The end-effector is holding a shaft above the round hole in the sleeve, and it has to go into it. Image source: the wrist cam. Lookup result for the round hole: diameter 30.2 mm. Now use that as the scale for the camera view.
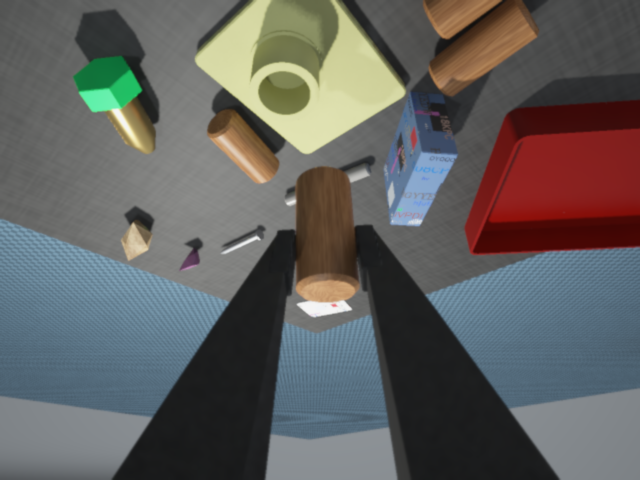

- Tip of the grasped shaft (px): (322, 181)
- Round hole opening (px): (284, 94)
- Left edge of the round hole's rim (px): (258, 93)
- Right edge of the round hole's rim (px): (310, 95)
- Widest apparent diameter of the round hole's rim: 53 px
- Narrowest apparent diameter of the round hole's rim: 43 px
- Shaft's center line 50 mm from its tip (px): (327, 277)
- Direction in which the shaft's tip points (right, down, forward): [-0.03, -0.85, 0.52]
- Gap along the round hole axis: 72.3 mm
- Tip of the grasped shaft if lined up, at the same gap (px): (278, 191)
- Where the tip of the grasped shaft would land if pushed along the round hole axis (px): (321, 83)
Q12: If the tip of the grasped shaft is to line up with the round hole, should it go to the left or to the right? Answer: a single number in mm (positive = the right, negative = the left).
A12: -20.8
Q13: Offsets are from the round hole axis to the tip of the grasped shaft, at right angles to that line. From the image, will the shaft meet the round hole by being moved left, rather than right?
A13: Yes
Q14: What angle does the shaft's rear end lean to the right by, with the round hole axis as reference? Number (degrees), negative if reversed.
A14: +1
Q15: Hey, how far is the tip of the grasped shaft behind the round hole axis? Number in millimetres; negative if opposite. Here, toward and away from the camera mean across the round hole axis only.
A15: -8.0
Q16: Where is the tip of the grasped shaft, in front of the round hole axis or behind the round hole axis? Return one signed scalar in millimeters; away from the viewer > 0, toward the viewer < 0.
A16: -8.0
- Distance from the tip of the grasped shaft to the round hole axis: 22.3 mm
